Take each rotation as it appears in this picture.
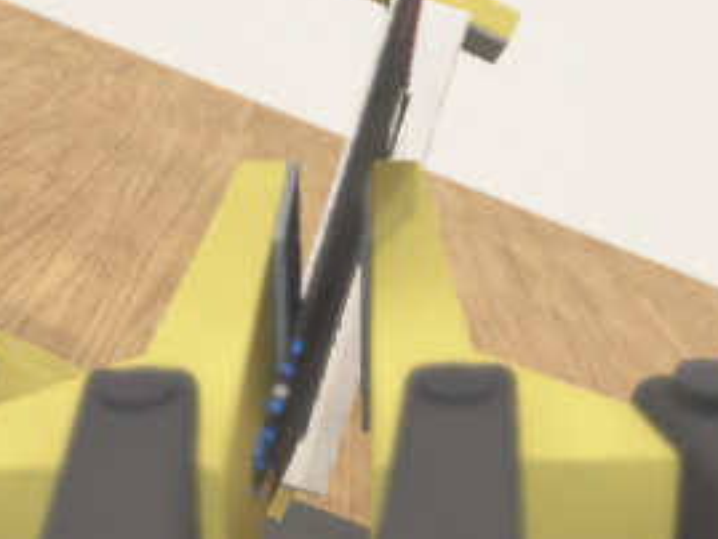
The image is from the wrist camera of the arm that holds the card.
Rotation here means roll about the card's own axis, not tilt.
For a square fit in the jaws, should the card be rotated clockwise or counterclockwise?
Counterclockwise

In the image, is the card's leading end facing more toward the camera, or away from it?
Away
